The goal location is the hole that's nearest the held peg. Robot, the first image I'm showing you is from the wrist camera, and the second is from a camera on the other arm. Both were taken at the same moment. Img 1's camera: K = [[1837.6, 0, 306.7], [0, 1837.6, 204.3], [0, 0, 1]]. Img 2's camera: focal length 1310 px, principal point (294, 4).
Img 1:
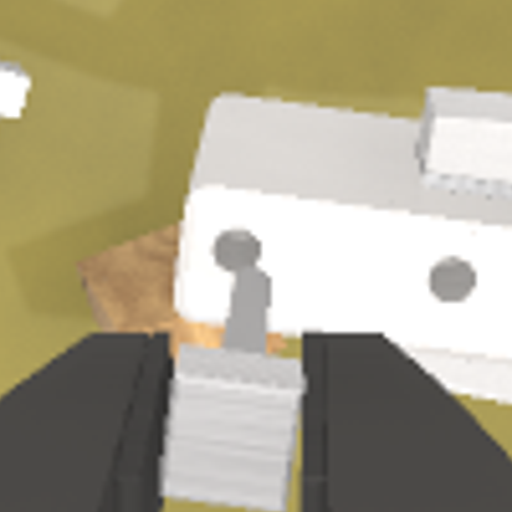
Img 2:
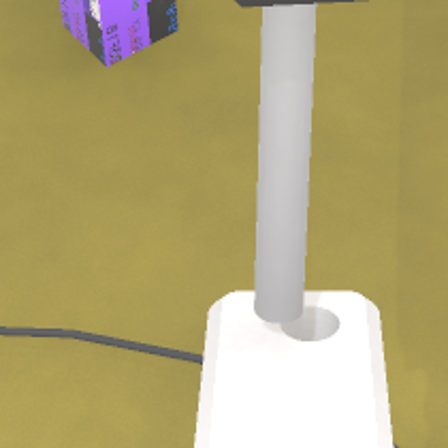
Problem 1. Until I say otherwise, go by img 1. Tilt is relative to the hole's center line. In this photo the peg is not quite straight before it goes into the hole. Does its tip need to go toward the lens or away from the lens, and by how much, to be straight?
Toward the lens, 2°
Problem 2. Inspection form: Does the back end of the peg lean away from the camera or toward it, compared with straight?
The back end leans 2° toward the camera.
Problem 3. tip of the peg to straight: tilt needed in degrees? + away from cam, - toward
-2°
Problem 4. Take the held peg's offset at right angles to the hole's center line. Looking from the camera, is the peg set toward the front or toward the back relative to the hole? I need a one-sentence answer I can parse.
It is set toward the back.
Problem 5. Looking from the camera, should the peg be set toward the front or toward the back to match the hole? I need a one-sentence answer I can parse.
It should be set toward the front.
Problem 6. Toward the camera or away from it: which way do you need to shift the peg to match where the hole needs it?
Toward
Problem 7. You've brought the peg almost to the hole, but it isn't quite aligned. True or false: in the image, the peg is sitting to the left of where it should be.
False
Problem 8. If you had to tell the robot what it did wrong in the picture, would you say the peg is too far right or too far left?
I'd say it's too far right.
